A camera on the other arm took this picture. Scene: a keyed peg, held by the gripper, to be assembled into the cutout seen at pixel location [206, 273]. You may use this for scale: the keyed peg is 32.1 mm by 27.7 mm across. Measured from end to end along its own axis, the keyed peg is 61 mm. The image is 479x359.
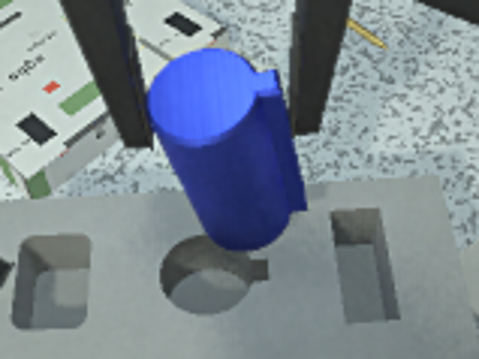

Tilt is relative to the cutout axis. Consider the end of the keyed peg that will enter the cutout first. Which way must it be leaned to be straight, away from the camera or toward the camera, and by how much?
Toward the camera, 8°
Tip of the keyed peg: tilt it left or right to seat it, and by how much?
Left by 9°
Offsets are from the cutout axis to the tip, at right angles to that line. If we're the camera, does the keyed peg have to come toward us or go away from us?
toward us
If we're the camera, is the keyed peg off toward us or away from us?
away from us
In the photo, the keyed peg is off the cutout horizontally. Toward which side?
The right side
